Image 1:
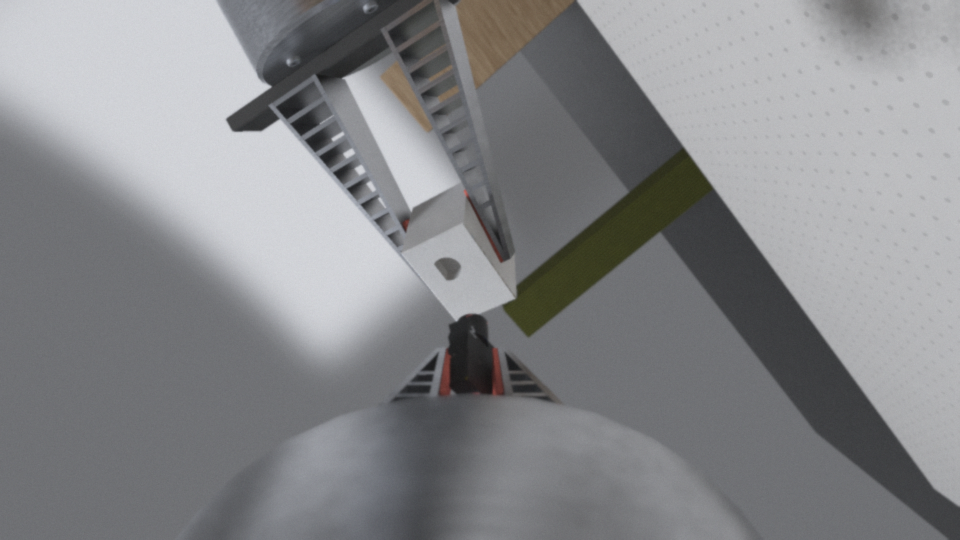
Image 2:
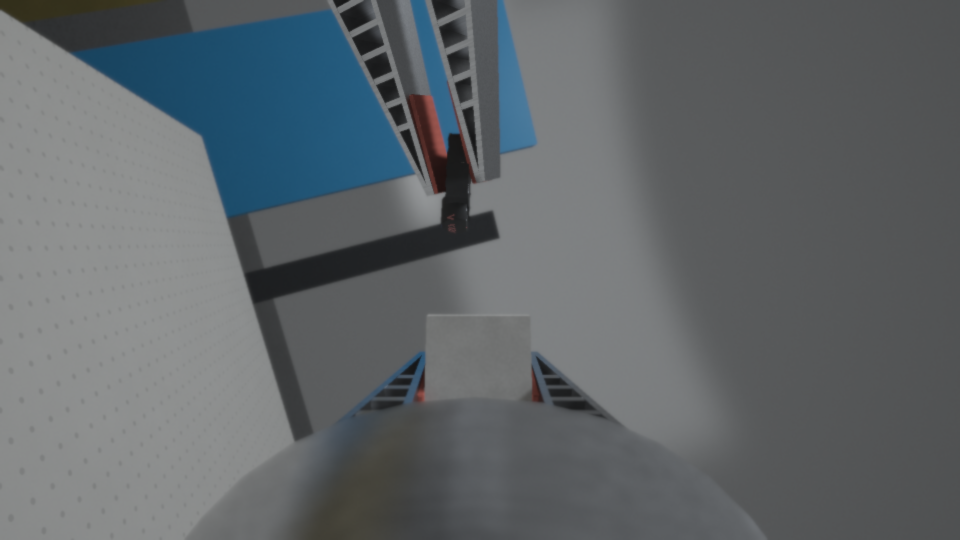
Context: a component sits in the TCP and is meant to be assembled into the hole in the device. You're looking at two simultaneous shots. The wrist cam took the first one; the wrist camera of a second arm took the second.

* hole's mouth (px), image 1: [447, 269]
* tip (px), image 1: [472, 323]
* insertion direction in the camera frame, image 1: [0.02, -0.60, 0.80]
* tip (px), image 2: [457, 226]
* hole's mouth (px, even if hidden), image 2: [486, 320]
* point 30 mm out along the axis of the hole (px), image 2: [486, 219]
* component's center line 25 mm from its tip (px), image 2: [460, 154]
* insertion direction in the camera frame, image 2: [0.00, 0.98, -0.22]
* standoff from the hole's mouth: 29.4 mm
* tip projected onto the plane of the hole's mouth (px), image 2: [456, 323]
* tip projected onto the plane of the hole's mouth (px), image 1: [474, 269]

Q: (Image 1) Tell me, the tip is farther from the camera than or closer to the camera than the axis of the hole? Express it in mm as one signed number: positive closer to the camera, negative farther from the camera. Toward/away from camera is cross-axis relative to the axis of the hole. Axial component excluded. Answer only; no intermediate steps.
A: 1.1

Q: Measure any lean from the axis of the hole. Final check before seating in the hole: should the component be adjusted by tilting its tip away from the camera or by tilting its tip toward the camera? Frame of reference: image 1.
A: It should be adjusted by tilting its tip 6° away from the camera.

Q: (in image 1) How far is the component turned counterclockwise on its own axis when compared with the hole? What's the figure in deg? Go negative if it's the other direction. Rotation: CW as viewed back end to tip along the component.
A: -1

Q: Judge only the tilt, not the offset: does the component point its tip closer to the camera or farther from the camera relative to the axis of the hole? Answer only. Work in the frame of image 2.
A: closer
